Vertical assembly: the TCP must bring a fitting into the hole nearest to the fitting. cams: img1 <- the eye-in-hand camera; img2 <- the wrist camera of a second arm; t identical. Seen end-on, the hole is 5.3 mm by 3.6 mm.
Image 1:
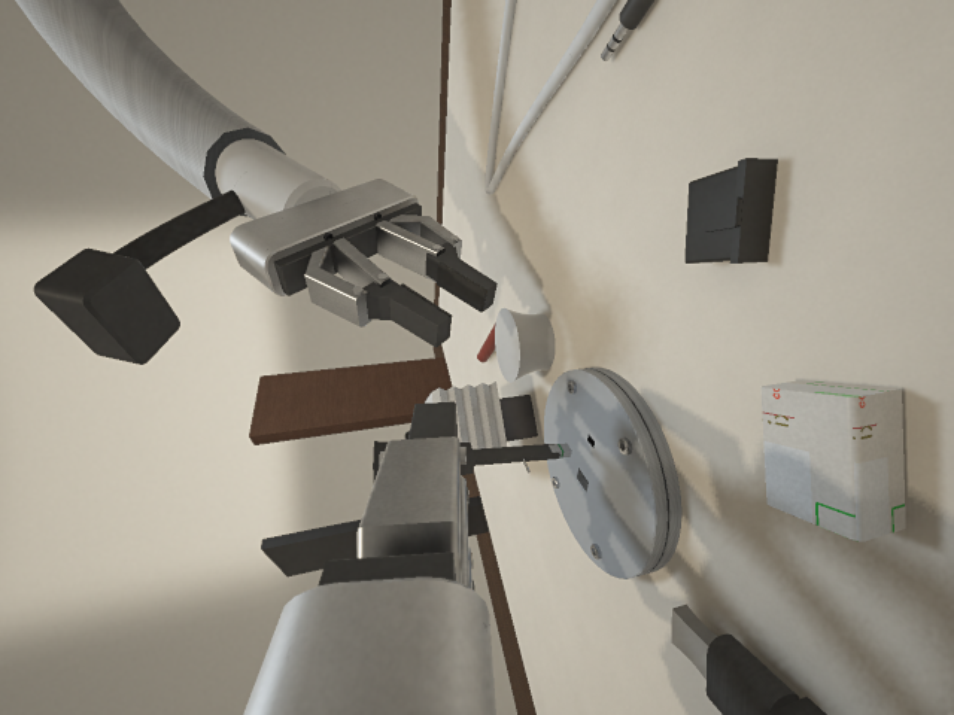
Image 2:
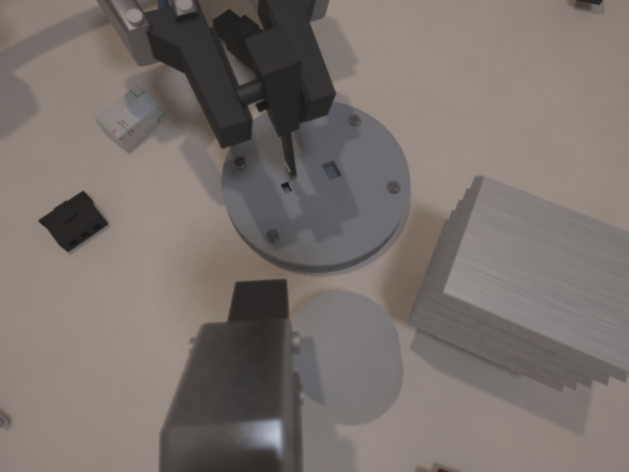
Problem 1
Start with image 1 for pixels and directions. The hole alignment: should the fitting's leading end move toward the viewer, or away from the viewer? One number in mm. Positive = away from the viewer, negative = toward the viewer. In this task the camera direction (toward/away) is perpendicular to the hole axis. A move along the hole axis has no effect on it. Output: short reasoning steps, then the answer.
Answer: Image 1: leading end at [569, 450], hole at [591, 441]
Image 2: leading end at [291, 174], hole at [286, 187]
Let g be the gap along the axis, d the offset away from image 1's camera, and s the offset downward in image 1
s ≈ 2.0 mm
In image 1 it looks 9.5 mm out along the axis: 0.88 g + 0.48 d = 9.5
In image 2 it looks 2.8 mm across the axis (right is positive): 0.9 d + 0.43 s = 2.8
Solving: g = 9.6 mm, d = 2.2 mm
Answer: -2.2
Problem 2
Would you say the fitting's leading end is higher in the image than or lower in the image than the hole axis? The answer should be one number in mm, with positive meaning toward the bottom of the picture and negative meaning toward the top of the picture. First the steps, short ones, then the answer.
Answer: Leading end at [569, 450], hole at [591, 441]
Gap along the axis ≈ 9.6 mm
Pushed straight in, it lands at [589, 446]
Its miss has a component of 5.1 px toward the bottom of the picture
Scale that way ≈ 2.48 px/mm
Offset = 5.1 / 2.48 = 2.1 mm
Answer: 2.1
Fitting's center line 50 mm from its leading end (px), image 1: [449, 459]
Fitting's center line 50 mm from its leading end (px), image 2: [281, 108]
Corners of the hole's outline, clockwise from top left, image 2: [280, 184], [287, 181], [292, 190], [284, 193]
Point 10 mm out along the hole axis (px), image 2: [285, 176]
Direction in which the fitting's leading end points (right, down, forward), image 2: [0.02, 0.31, 0.95]
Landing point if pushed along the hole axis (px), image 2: [292, 185]
